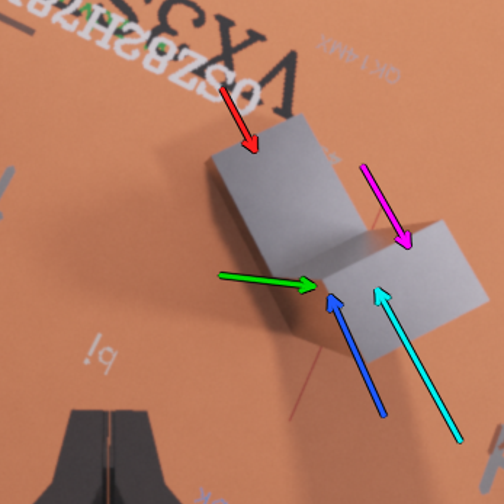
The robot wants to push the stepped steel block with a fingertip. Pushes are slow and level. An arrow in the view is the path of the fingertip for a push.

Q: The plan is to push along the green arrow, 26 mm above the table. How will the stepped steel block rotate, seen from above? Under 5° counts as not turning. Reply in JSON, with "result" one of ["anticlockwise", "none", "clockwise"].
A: {"result": "anticlockwise"}
